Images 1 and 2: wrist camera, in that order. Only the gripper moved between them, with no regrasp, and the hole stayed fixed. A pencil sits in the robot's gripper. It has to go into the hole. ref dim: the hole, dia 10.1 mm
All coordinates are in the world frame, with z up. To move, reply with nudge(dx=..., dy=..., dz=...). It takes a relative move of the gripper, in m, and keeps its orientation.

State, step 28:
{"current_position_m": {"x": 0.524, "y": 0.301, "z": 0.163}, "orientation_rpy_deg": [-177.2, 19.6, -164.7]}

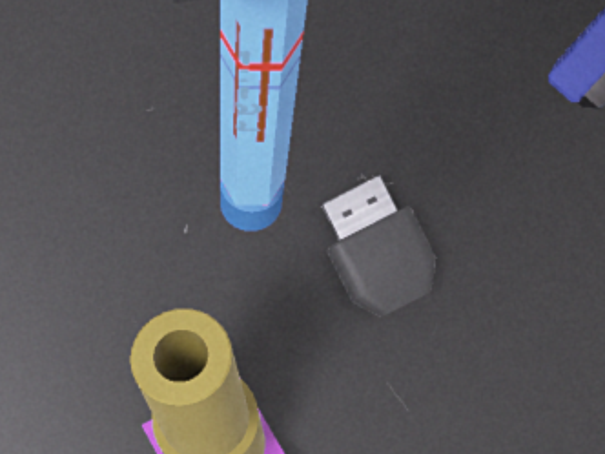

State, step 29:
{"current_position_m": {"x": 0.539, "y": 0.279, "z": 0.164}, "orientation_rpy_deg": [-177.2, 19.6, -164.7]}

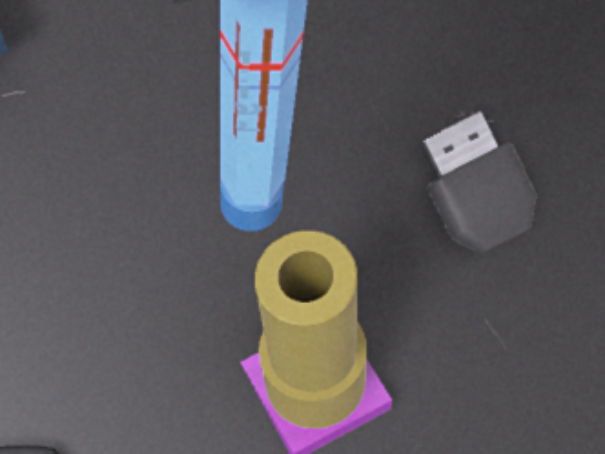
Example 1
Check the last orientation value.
[-177.2, 19.6, -164.7]
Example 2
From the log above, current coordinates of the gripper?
{"x": 0.539, "y": 0.279, "z": 0.164}
